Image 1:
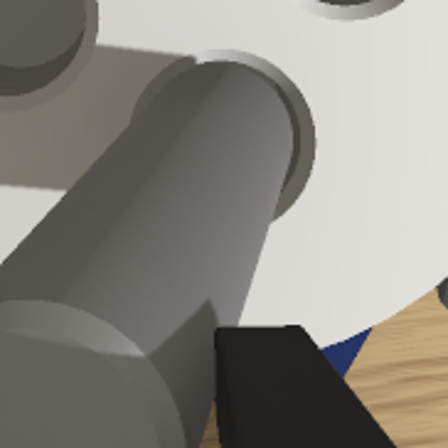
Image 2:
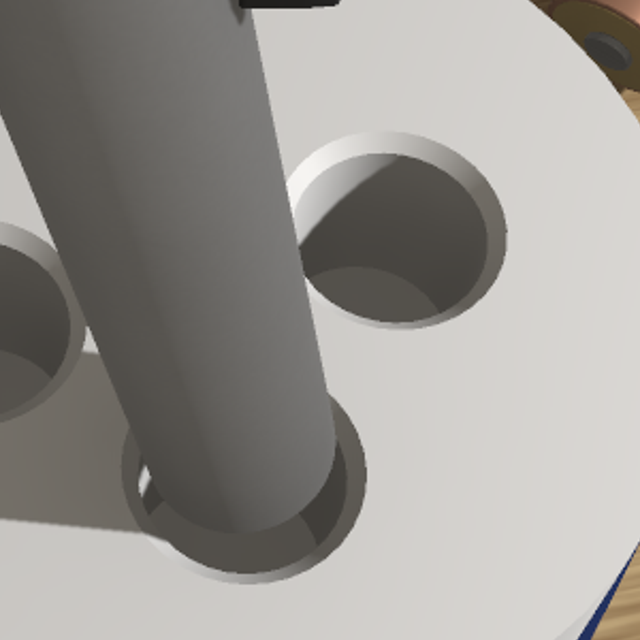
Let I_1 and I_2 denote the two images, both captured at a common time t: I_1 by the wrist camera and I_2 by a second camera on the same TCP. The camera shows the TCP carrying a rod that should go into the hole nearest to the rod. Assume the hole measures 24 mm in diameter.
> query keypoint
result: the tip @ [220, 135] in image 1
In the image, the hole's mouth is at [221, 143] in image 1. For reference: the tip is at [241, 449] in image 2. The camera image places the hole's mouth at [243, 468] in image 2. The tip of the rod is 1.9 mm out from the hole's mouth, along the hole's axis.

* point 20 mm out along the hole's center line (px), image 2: [257, 391]
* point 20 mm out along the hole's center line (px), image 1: [231, 173]
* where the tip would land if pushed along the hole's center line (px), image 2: [240, 455]
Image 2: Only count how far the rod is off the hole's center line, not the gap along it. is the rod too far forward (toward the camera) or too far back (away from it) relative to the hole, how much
too far back, 1.5 mm
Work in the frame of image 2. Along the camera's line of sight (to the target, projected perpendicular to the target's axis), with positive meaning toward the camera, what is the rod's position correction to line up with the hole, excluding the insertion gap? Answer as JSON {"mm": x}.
{"mm": 1.5}
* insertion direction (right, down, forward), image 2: [0.00, 0.48, 0.88]
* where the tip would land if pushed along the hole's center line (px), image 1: [219, 132]
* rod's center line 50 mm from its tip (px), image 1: [165, 229]
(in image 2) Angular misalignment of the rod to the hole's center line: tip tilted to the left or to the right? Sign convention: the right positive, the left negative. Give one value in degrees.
11
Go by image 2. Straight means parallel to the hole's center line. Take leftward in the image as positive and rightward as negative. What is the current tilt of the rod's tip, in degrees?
-11°
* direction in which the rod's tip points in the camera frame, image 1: [0.18, -0.02, 0.98]
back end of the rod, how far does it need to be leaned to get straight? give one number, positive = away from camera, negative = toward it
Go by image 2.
+3°
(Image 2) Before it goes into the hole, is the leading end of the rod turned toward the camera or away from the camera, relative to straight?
away
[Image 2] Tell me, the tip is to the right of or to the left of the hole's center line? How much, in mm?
left, 0.6 mm
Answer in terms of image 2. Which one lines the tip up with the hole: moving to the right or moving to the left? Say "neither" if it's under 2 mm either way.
neither
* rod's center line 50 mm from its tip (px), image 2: [176, 235]
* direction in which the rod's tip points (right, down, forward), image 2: [0.19, 0.46, 0.87]
